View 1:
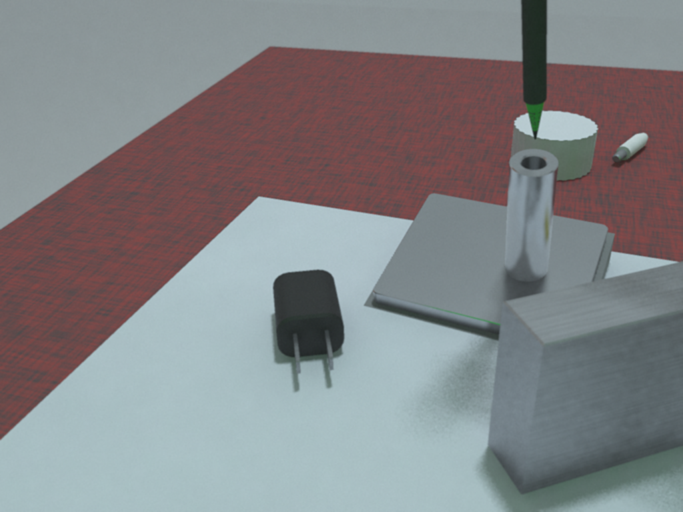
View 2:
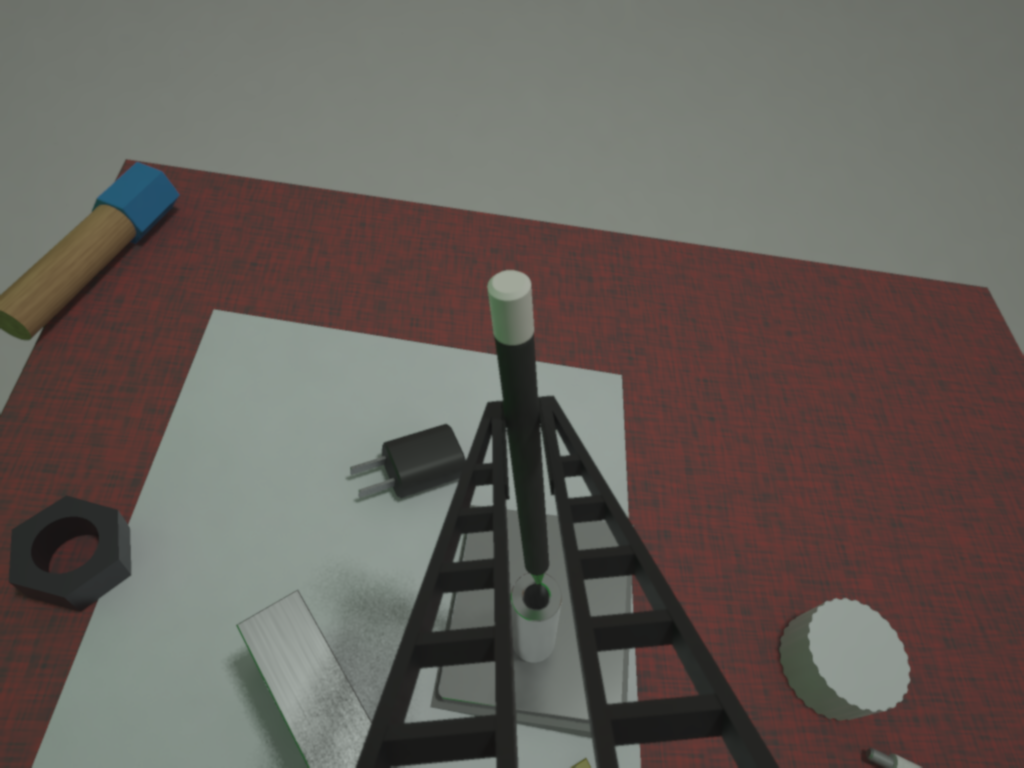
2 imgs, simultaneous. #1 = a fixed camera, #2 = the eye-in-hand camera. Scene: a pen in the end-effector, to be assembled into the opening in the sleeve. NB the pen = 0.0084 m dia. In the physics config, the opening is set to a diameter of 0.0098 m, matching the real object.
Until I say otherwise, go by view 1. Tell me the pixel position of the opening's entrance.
(533, 161)
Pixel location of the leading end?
(535, 138)
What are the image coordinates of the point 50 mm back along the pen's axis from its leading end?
(534, 19)
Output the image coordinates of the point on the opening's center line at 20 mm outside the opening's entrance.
(536, 118)
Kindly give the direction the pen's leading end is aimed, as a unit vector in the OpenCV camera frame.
[0.19, 0.70, 0.69]
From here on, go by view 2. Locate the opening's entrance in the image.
(536, 595)
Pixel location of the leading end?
(539, 585)
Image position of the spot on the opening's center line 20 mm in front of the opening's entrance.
(537, 576)
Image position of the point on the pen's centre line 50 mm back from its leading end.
(532, 518)
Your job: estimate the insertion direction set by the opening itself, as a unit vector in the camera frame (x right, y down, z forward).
[0.01, 0.59, 0.81]
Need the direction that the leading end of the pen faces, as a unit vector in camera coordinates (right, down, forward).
[0.07, 0.63, 0.77]
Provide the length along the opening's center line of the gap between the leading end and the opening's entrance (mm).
10 mm
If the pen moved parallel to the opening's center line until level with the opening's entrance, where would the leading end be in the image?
(538, 595)
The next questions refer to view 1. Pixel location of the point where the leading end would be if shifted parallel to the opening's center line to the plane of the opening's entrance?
(533, 160)
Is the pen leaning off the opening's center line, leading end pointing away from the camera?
Yes
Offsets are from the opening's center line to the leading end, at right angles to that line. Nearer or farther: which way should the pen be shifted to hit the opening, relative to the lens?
Nearer
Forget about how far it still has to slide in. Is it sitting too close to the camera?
No
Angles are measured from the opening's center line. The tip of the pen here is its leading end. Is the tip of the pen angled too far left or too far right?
Too far right
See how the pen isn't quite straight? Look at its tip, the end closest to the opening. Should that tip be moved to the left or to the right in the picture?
Left
